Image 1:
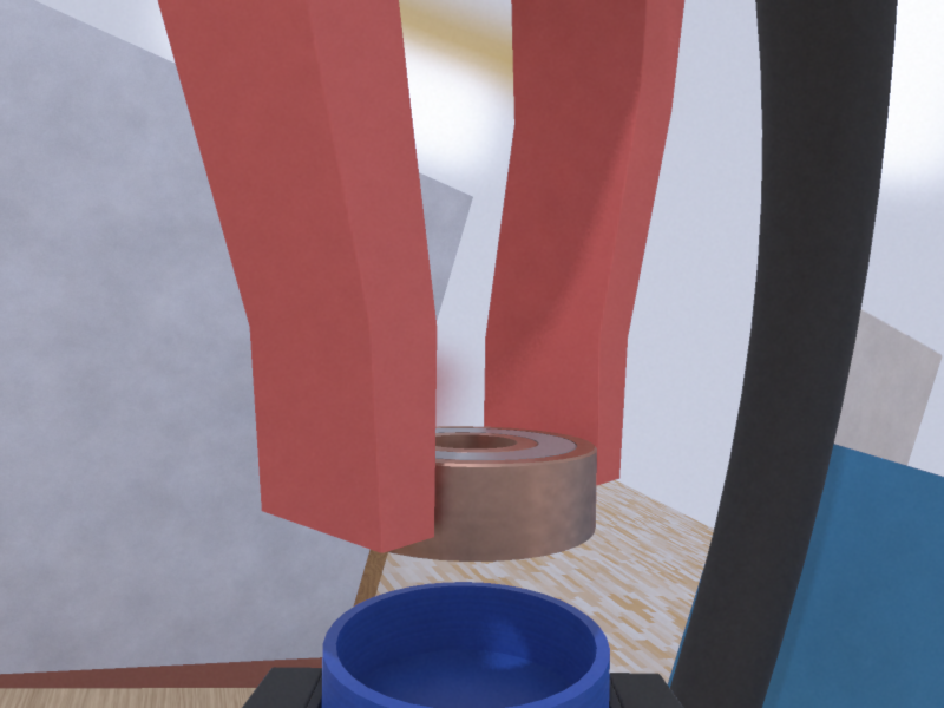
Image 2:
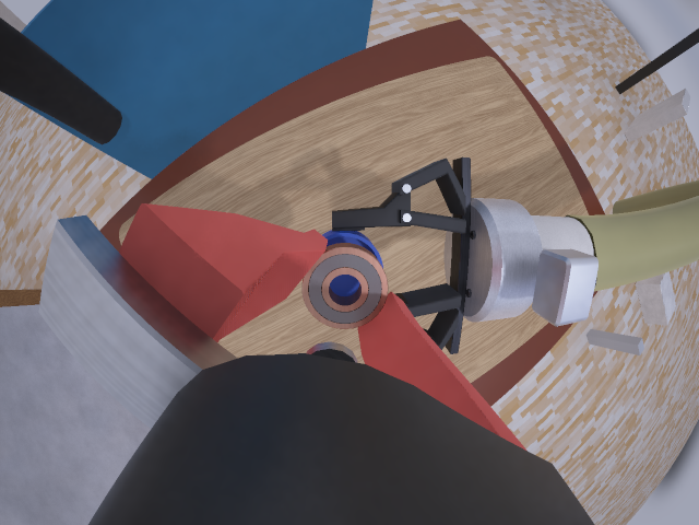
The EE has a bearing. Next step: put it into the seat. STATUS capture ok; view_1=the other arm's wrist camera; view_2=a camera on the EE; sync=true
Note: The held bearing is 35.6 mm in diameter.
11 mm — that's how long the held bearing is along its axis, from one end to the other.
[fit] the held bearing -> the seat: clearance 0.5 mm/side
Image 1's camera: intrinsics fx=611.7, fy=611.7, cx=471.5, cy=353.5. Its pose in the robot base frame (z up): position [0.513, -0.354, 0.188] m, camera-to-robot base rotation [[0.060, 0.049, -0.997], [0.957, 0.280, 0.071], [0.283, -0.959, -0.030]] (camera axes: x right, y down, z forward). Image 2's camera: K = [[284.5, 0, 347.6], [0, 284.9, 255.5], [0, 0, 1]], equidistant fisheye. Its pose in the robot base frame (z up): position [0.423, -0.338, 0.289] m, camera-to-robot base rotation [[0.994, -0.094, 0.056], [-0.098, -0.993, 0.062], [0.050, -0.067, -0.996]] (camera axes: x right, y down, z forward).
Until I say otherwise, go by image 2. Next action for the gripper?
It's lined up and straight, so push it straight in.
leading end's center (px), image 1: (468, 518)
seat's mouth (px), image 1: (466, 635)
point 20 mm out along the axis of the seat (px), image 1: (469, 495)
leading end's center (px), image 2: (344, 282)
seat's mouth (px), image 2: (343, 272)
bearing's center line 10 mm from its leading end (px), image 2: (345, 289)
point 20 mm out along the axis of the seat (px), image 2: (344, 284)
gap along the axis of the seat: 16.7 mm
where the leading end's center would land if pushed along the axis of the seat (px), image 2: (343, 272)
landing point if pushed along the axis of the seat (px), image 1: (466, 635)
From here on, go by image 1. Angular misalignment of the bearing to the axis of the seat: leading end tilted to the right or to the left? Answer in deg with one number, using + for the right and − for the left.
0
